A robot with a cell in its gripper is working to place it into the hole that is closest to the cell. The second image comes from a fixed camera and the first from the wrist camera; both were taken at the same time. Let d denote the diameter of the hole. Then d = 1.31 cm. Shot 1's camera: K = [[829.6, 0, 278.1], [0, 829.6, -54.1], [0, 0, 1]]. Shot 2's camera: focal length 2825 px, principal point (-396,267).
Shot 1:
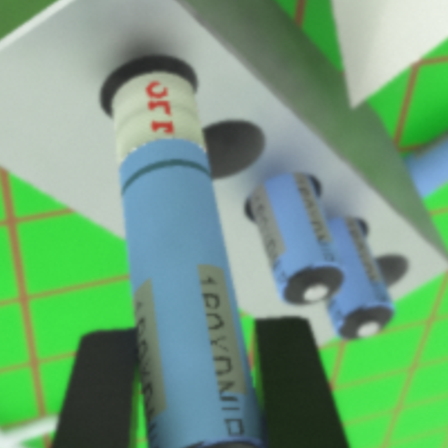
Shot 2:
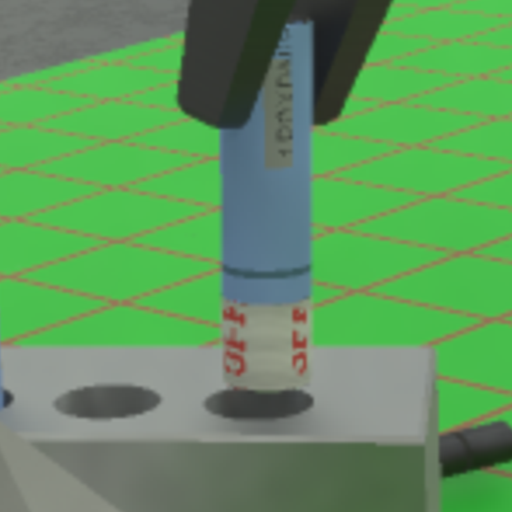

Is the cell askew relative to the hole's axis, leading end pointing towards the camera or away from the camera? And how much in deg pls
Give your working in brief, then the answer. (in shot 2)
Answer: Leading end at (267,381)
30 mm back along its center line: (265,136)
If it were straight, that would be at (257,139)
The difference has a component of 2.9 px away from the camera
At about 2.01 px/mm, that's 2.9 / 2.01 = 1.4 mm
Its tail end leans asin(1.4 / 30) = 3° that way, so its leading end points towards the camera
Final answer: 3° towards
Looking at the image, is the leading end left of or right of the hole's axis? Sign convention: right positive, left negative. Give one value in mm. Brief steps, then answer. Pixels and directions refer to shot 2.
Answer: Leading end at (267,381), hole at (258,402)
Gap along the axis ≈ 3.0 mm
Pushed straight in, it lands at (268,404)
Its miss has a component of 9.4 px right
Scale that way ≈ 8.5 px/mm
Offset = 9.4 / 8.5 = 1.1 mm
Final answer: +1.1
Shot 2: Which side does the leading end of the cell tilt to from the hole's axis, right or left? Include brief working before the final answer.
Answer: Leading end at (267,381)
30 mm back along its center line: (265,136)
If it were straight, that would be at (257,139)
The difference has a component of 8.4 px right
At about 8.73 px/mm, that's 8.4 / 8.73 = 1.0 mm
Its tail end leans asin(1.0 / 30) = 2° that way, so its leading end points left
Final answer: left
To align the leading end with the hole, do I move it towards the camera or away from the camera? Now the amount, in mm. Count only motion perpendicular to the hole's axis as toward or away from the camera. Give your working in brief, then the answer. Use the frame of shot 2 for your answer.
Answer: Shot 2: leading end at (267,381), hole at (258,402)
Shot 1: leading end at (153,99), hole at (149,91)
Let g be the gap along the axis, d the offset away from shot 2's camera, and s the offset to the right in shot 2
s ≈ 1.1 mm
In shot 2 it looks 2.5 mm out along the axis: 0.95 g + 0.32 d = 2.5
In shot 1 it looks 0.3 mm across the axis (right is positive): -0.83 d - 0.55 s = 0.3
Solving: g = 3.0 mm, d = -1.1 mm
Final answer: 1.1 mm away
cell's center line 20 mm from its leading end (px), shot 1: (174,234)
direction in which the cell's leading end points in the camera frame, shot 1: [-0.23, -0.60, 0.77]
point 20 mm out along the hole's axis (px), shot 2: (251,243)
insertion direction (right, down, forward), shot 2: [0.10, 0.96, 0.26]
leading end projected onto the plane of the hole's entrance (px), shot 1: (149,83)
